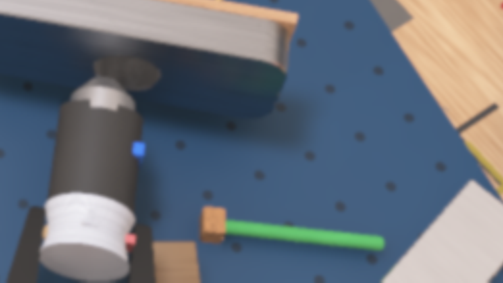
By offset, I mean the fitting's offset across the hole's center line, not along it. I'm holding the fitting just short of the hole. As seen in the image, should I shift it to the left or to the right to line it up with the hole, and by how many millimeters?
To the right, 8 mm
